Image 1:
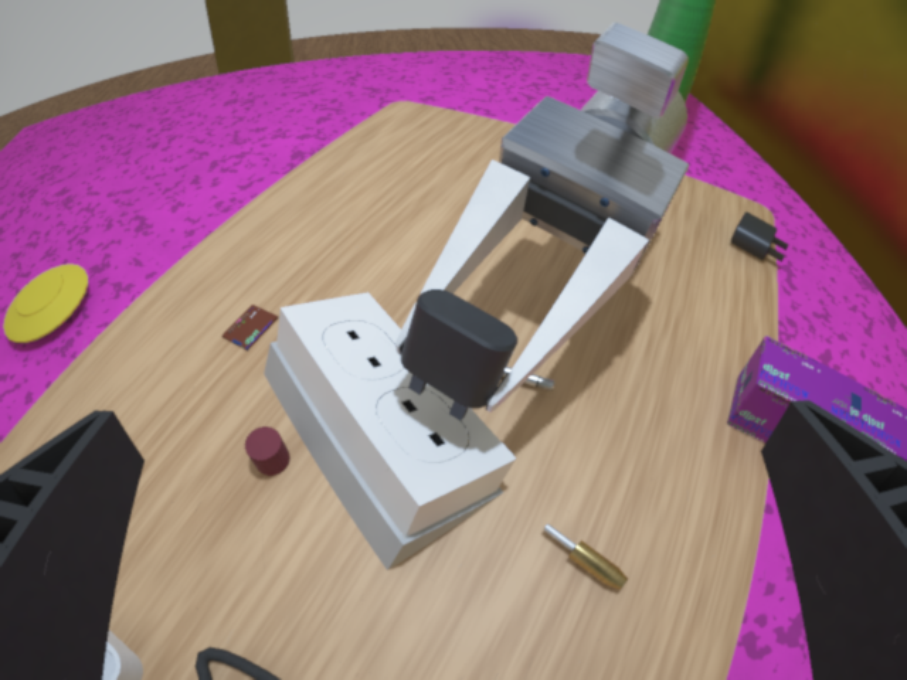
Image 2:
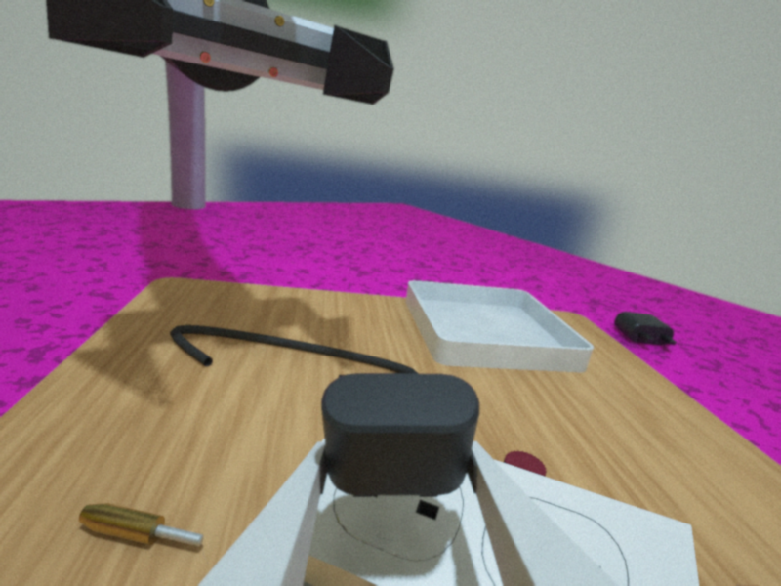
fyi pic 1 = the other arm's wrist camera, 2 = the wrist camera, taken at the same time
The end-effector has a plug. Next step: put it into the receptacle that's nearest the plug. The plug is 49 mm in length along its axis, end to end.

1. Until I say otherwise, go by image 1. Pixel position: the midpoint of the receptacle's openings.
(422, 422)
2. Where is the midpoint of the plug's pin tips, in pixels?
(436, 402)
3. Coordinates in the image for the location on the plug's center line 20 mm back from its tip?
(448, 370)
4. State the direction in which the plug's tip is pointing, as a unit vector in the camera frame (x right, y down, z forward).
[-0.28, 0.76, 0.58]
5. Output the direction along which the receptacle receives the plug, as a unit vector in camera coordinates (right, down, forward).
[-0.29, 0.76, 0.58]
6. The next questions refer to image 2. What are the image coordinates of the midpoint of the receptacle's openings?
(398, 498)
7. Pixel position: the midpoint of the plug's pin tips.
(395, 492)
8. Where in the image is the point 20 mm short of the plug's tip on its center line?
(397, 458)
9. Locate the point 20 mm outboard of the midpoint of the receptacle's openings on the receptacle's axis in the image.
(399, 467)
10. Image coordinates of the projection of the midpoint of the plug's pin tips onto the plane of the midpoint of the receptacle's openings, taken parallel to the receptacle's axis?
(394, 508)
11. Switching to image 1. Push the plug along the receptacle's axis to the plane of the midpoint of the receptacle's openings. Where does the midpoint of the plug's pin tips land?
(429, 419)
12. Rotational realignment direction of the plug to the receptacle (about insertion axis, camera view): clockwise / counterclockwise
clockwise
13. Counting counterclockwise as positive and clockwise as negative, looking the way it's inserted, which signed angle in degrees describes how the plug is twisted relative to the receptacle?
21.6°
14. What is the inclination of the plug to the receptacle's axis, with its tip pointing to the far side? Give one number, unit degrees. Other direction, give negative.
0.3
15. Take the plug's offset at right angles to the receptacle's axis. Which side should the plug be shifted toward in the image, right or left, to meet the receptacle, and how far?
Left, 2.4 mm
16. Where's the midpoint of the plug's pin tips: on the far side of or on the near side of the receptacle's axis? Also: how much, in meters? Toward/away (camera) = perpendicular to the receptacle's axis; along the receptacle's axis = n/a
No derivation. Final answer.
far side, 0.0032 m
